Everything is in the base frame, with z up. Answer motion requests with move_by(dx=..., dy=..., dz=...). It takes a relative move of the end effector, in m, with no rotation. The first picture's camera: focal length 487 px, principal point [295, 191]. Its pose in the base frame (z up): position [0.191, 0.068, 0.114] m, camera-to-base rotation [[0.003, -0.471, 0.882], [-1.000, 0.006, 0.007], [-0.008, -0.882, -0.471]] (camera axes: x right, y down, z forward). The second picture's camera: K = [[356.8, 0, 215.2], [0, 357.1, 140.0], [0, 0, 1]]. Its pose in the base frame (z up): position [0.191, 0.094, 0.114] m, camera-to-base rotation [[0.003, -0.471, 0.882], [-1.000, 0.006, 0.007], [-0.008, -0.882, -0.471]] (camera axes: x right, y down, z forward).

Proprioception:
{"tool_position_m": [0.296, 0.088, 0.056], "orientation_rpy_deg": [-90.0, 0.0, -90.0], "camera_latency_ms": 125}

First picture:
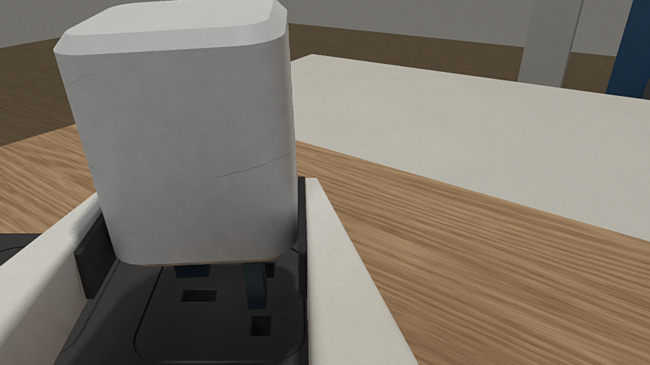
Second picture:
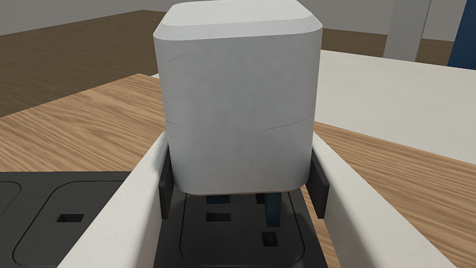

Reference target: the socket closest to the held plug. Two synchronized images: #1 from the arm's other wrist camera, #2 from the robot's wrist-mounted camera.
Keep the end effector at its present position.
move_by(dx=0.000, dy=0.000, dz=0.000)
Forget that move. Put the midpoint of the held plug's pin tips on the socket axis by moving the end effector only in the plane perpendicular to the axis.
move_by(dx=0.002, dy=0.000, dz=0.000)
